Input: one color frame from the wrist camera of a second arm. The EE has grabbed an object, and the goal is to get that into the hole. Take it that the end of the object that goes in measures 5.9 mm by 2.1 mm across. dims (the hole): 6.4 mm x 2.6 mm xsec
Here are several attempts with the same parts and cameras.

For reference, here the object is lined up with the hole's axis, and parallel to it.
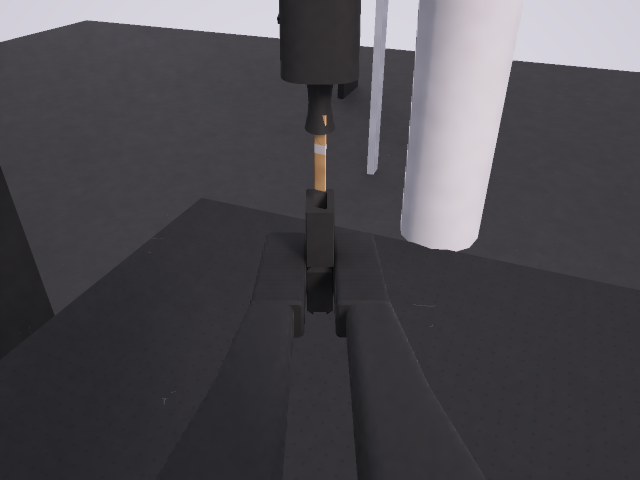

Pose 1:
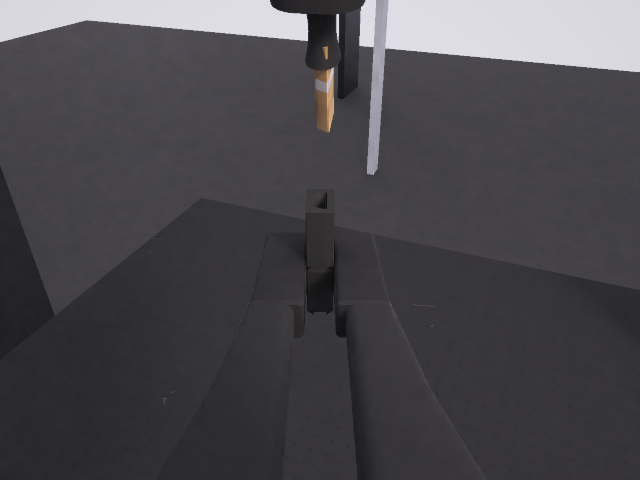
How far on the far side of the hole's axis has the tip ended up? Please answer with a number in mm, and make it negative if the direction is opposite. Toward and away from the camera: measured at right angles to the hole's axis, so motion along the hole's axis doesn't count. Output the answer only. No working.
-4.6
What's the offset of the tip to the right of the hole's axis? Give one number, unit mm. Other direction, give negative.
+0.9
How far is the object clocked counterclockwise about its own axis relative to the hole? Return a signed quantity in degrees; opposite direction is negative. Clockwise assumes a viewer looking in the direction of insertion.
-8.7
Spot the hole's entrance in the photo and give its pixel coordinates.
(319, 200)
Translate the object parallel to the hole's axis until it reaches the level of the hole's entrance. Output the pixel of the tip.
(324, 212)
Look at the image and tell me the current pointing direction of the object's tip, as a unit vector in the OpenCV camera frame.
[0.03, 0.69, 0.72]

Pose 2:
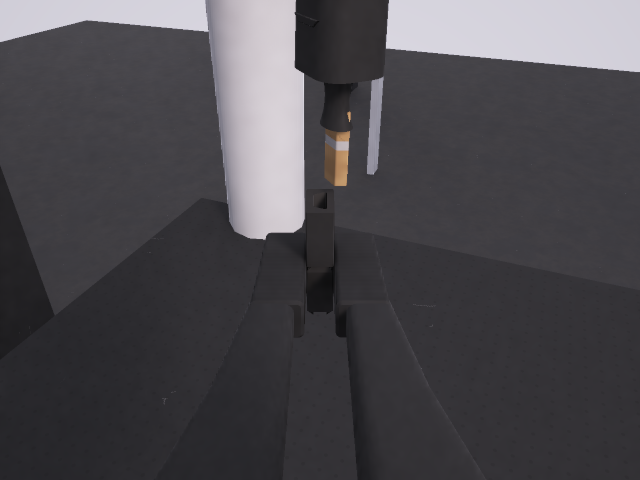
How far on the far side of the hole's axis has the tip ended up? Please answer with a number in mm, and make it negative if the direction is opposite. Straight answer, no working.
+2.6
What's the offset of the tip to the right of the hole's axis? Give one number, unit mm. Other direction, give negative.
+2.5
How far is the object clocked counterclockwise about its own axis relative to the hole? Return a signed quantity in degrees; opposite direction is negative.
+28.0
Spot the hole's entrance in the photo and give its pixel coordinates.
(319, 200)
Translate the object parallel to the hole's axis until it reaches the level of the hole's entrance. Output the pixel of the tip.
(333, 193)
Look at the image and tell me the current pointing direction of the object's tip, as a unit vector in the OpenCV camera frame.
[-0.02, 0.84, 0.54]

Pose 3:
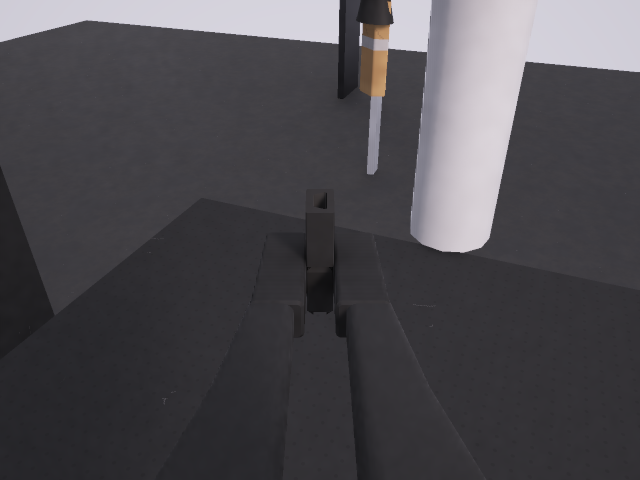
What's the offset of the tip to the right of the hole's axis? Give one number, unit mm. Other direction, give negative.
+8.2
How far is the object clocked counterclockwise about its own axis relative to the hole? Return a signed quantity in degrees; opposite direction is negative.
+23.4
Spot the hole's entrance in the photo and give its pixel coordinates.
(319, 200)
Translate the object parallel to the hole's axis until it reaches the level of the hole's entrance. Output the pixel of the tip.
(364, 201)
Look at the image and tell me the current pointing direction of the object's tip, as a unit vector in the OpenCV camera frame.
[-0.01, 0.86, 0.51]

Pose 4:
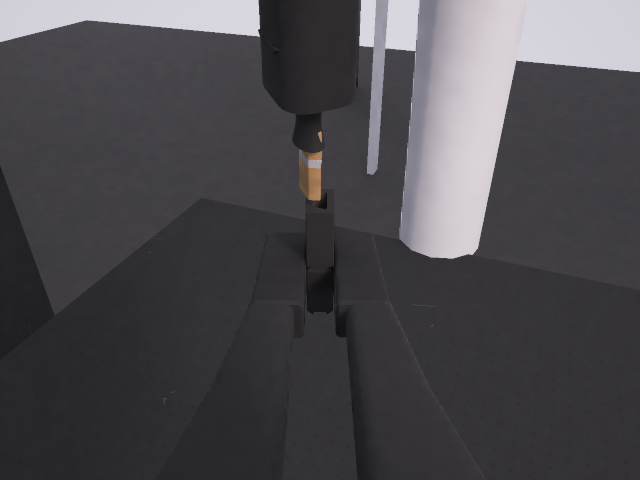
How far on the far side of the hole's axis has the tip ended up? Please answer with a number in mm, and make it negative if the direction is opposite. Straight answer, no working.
-1.0
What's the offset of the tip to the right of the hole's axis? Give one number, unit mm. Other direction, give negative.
-2.0
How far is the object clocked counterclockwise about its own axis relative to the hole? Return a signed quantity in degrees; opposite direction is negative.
+24.1
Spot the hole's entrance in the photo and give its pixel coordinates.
(319, 200)
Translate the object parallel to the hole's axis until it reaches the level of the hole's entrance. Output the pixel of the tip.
(309, 203)
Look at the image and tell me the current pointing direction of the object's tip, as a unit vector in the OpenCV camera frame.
[-0.01, 0.72, 0.69]

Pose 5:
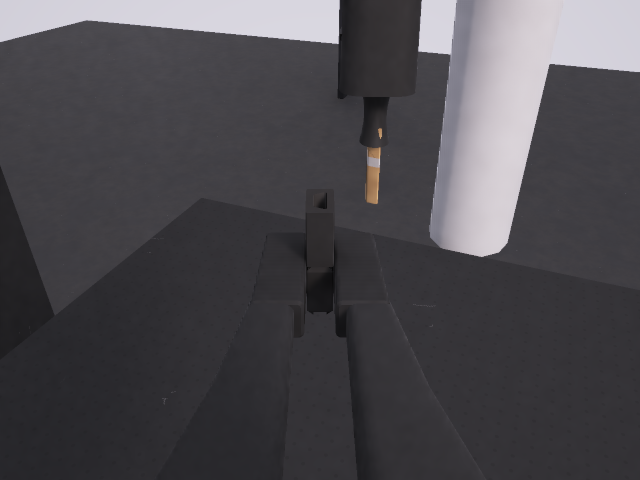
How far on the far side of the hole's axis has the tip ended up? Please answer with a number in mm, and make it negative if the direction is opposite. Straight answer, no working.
+1.0
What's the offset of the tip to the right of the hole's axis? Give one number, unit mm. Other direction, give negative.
+9.3
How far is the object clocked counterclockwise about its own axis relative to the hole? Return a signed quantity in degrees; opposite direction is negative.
-3.1
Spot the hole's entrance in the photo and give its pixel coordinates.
(319, 200)
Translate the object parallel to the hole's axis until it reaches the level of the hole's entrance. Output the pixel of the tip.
(371, 199)
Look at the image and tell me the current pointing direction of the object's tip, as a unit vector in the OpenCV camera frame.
[0.00, 0.87, 0.49]
